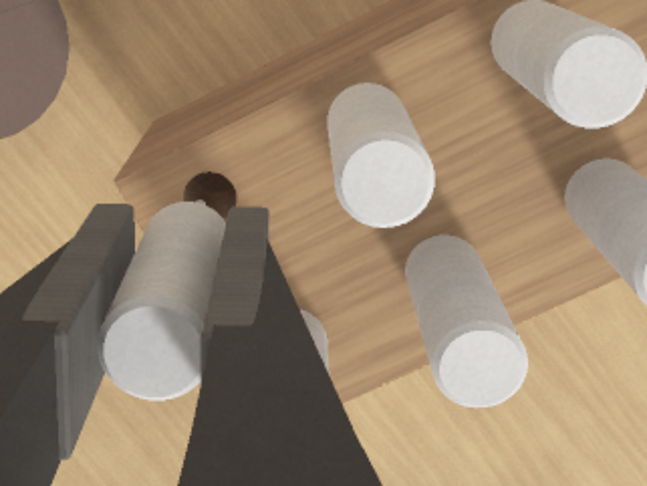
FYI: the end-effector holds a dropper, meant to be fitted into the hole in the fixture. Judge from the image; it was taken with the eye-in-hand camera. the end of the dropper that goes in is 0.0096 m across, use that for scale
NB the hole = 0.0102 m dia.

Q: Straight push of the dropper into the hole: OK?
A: Not yet. Move the dropper 1.3 mm right and 0.9 mm to the near side. Then guide it straight in.
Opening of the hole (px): [210, 197]
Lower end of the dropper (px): [200, 204]
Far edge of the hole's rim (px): [202, 221]
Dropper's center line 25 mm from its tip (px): [183, 258]
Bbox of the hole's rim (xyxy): [183, 171, 236, 222]
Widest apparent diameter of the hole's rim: 54 px
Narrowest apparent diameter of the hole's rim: 50 px
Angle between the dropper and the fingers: 0 deg
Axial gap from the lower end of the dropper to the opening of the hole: 3.0 mm
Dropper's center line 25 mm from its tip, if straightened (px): [182, 257]
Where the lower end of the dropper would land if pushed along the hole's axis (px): [202, 199]
